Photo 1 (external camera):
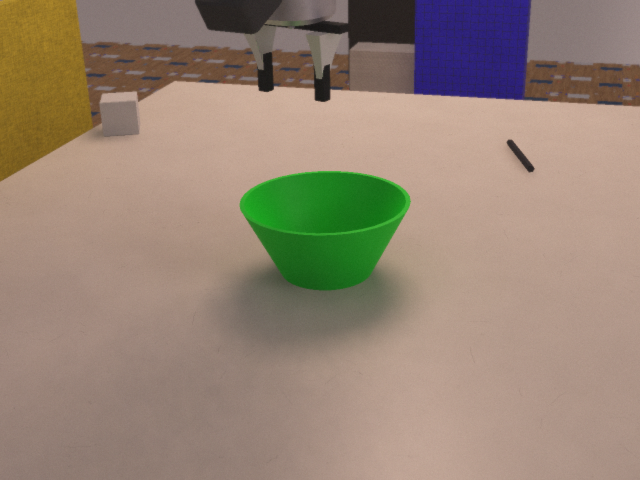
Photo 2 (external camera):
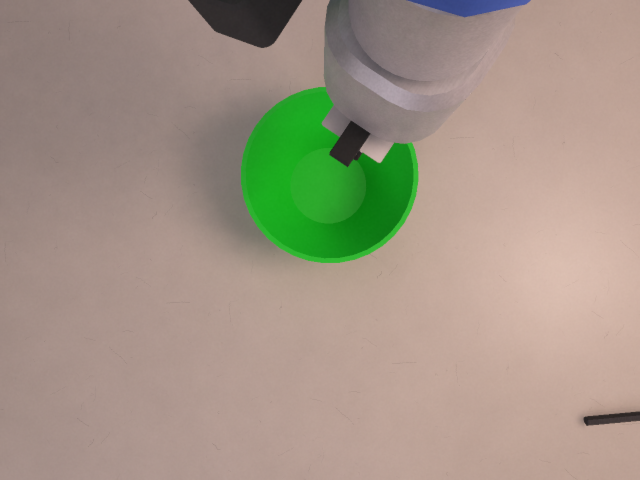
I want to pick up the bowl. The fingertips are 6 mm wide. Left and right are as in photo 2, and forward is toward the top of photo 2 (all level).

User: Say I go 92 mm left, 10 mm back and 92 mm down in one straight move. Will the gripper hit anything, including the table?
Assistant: Yes.
